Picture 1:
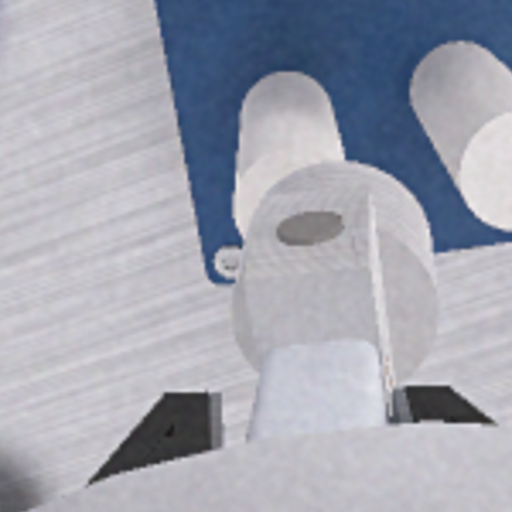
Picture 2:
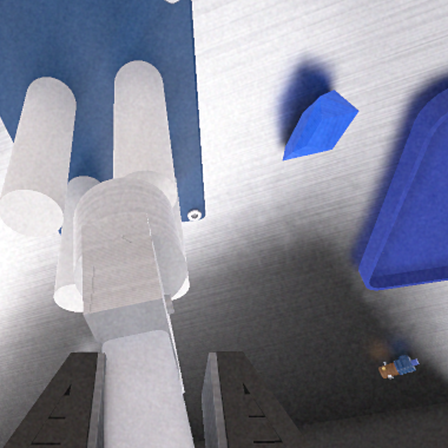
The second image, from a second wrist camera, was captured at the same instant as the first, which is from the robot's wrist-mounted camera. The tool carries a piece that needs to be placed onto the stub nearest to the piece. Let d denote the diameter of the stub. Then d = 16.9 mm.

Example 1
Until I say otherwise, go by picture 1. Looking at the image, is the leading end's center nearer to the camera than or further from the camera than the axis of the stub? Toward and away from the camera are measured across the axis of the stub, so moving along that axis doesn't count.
further

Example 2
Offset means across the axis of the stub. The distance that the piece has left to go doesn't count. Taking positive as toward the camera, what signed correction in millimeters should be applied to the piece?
+3.0 mm

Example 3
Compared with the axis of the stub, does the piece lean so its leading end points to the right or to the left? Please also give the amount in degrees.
right, 5 degrees

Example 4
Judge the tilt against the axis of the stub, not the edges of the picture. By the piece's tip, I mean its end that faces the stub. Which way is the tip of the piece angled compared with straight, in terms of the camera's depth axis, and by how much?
Toward the camera, 5°
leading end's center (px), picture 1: x=337, y=247
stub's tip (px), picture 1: x=294, y=207
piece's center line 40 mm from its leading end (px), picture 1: x=328, y=413
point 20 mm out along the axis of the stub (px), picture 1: x=298, y=254
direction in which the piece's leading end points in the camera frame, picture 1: [0.12, -0.49, 0.87]
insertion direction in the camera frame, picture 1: [0.05, -0.40, 0.92]
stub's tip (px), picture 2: x=145, y=197
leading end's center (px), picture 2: x=124, y=221
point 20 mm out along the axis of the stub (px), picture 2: x=148, y=254
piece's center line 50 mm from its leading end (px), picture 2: x=149, y=411
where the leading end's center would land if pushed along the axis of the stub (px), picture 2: x=124, y=191
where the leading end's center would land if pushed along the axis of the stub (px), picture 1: x=332, y=222
